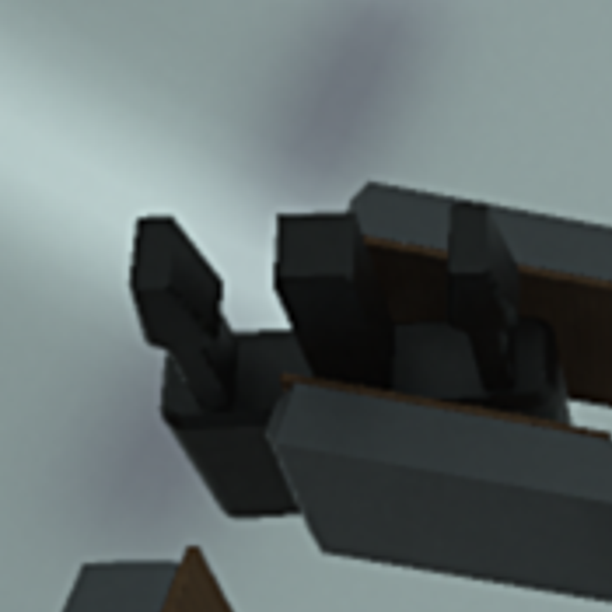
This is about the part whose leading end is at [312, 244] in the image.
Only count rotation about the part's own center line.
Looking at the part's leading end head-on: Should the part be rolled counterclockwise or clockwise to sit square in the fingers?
Clockwise
